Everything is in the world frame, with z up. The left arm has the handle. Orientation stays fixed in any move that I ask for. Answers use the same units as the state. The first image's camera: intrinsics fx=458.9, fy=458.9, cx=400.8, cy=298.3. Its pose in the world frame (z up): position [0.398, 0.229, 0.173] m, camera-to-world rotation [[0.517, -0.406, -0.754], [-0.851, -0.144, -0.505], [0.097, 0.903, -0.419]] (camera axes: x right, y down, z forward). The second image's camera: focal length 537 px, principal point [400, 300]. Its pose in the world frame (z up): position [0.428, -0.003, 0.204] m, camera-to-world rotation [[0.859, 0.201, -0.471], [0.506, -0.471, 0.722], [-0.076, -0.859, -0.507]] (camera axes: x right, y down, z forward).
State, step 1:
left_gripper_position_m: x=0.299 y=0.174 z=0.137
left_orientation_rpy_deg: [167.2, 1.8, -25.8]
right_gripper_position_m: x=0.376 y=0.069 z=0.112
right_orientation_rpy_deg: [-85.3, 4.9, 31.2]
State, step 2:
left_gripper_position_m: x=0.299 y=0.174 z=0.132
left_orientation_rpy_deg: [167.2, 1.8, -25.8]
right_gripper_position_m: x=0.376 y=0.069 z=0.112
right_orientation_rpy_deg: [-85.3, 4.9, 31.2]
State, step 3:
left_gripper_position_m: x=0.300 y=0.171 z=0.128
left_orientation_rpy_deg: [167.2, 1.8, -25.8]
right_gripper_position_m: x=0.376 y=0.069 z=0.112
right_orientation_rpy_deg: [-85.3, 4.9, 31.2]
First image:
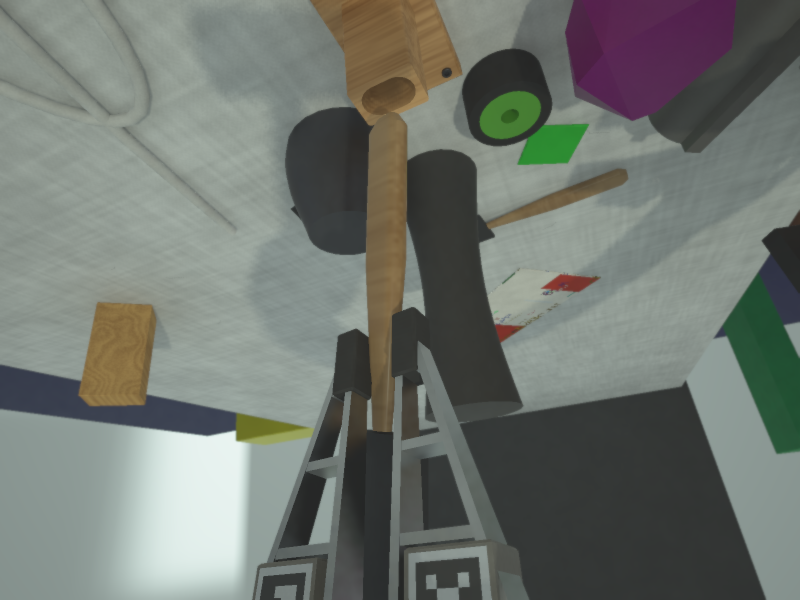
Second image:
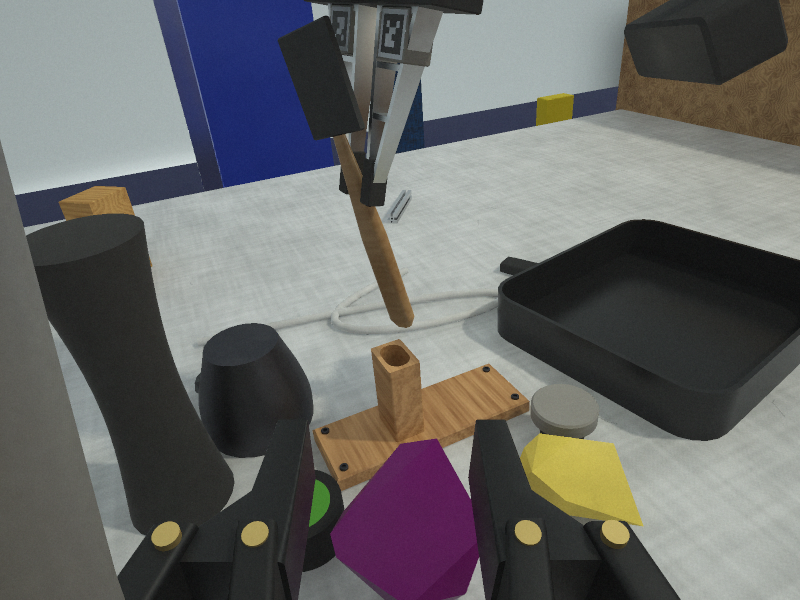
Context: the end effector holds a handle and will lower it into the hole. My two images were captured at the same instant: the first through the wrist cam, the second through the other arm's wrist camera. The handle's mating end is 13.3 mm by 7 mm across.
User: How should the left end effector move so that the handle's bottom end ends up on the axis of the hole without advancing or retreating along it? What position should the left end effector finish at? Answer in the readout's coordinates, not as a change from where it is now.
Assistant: x=0.296 y=0.167 z=0.128
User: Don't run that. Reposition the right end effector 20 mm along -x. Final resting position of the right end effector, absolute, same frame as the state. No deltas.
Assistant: x=0.356 y=0.069 z=0.112
